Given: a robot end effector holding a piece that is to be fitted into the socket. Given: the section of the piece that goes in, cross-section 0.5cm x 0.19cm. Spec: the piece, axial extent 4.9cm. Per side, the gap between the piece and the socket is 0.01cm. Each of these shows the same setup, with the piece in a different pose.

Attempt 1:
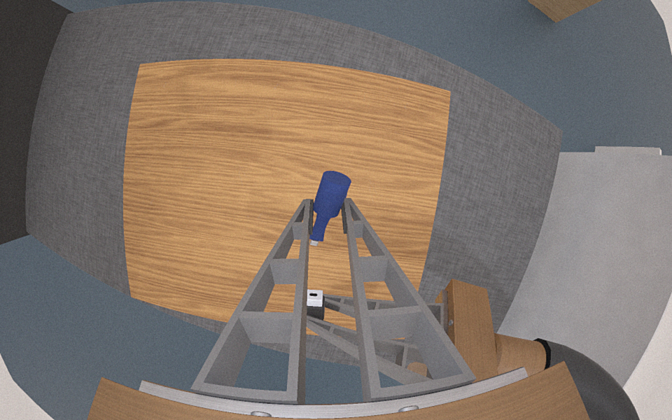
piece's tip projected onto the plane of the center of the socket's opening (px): (314, 287)
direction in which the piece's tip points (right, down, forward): [-0.29, 0.75, 0.59]
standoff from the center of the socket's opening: 41 mm

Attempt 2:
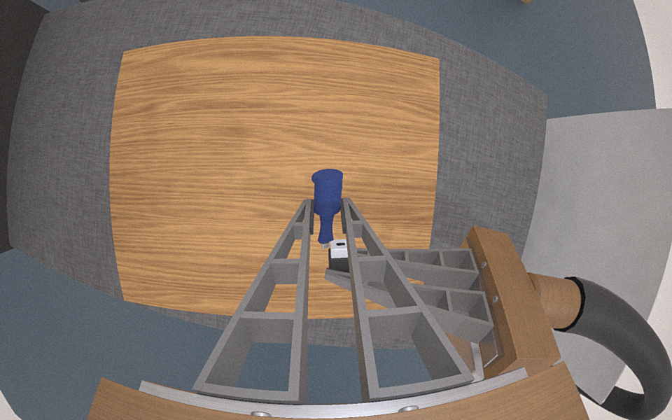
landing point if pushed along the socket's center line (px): (325, 248)
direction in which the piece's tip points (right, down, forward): [-0.06, 0.82, 0.57]
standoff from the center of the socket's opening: 1 mm

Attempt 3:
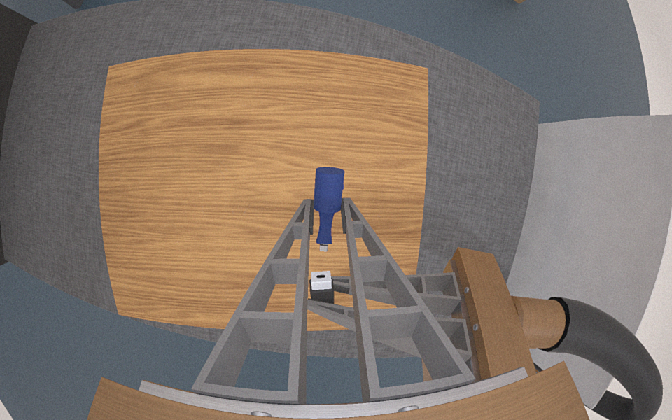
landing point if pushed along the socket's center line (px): (324, 273)
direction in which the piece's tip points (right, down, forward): [-0.09, 0.90, 0.44]
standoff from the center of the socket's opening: 19 mm

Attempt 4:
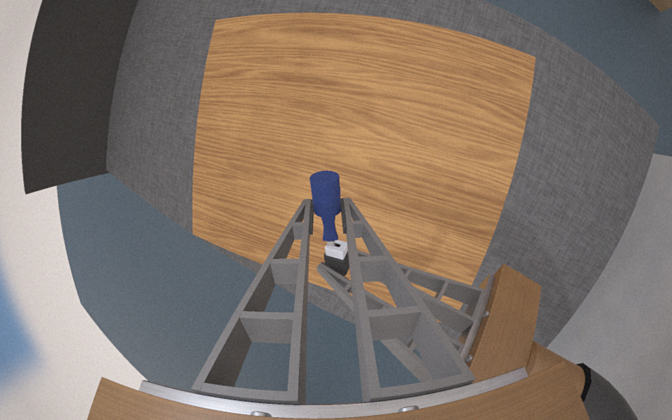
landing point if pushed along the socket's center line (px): (331, 251)
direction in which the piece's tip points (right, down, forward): [0.06, 0.76, 0.64]
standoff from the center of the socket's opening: 6 mm

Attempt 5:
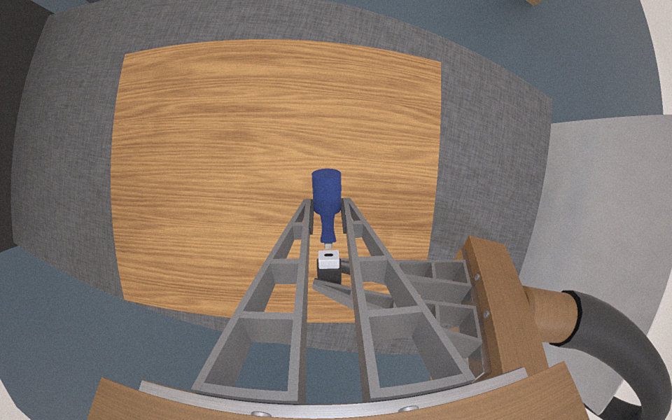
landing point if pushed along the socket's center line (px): (328, 254)
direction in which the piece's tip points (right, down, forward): [0.01, 0.83, 0.55]
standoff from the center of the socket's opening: 6 mm

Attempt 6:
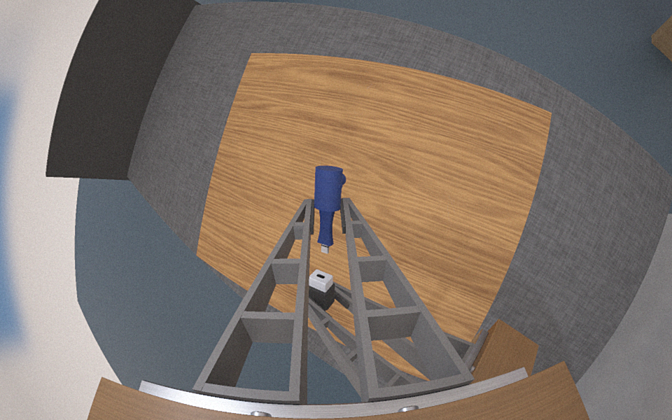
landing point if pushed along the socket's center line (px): (325, 276)
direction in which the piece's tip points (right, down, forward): [-0.06, 0.93, 0.36]
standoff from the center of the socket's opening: 19 mm

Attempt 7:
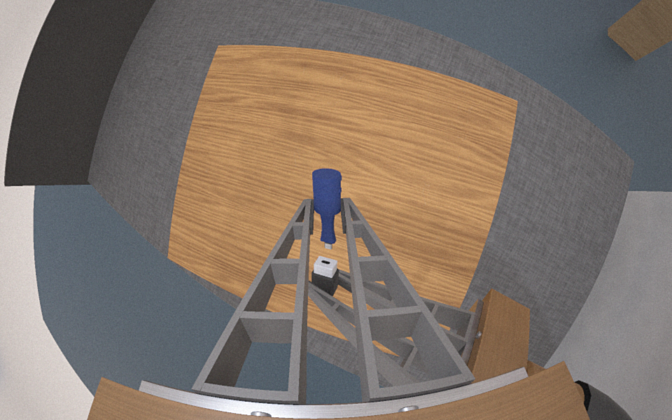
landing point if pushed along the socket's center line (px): (327, 261)
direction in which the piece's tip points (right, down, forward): [0.01, 0.83, 0.55]
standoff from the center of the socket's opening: 11 mm

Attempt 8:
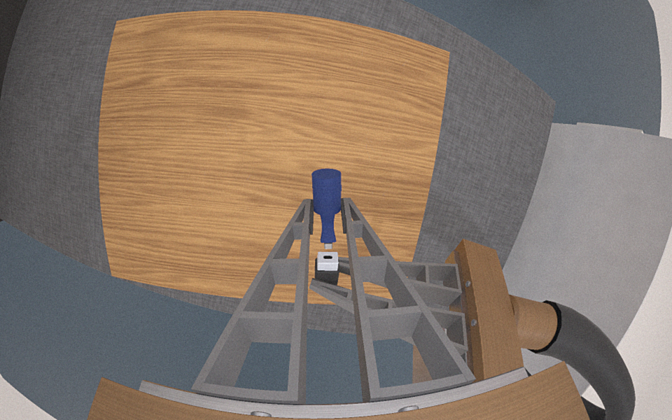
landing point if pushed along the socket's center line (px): (327, 255)
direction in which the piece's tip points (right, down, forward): [0.01, 0.83, 0.55]
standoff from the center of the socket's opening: 7 mm
